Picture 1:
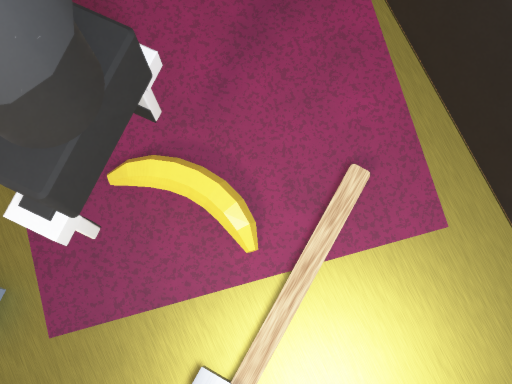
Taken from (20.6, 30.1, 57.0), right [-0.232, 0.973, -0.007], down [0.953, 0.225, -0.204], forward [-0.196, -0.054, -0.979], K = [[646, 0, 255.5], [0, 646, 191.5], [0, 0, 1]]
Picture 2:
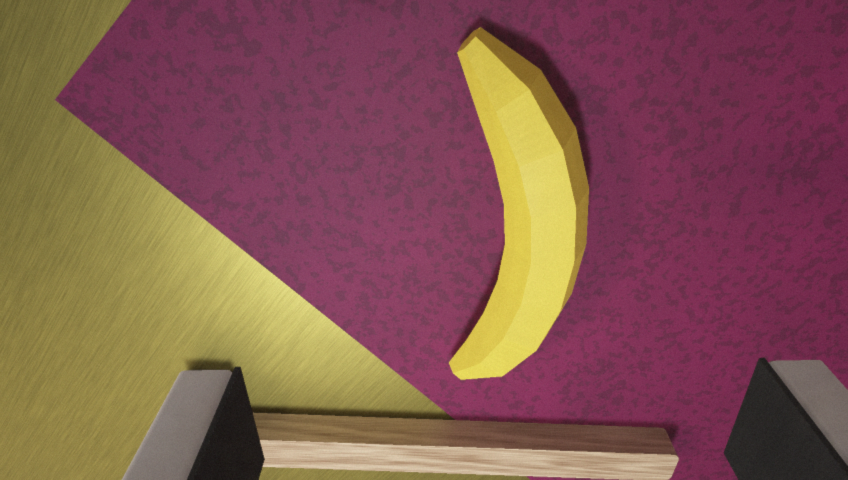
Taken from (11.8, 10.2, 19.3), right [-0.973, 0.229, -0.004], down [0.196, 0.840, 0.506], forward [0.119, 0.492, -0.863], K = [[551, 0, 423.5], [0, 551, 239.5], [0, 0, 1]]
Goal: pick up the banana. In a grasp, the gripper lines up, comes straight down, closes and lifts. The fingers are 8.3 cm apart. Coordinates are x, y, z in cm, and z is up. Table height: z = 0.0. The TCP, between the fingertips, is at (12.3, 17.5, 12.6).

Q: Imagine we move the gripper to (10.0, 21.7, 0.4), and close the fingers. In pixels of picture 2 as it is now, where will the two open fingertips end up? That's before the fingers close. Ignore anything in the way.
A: (431, 236) and (642, 232)

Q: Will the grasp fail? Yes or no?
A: No

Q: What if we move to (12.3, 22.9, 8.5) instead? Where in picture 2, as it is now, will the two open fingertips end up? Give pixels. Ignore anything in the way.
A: (364, 430) and (658, 425)

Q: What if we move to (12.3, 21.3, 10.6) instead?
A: (337, 459) and (689, 454)

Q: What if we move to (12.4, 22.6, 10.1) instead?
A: (349, 474) and (674, 470)

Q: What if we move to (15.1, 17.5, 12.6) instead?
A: (107, 439) and (574, 432)
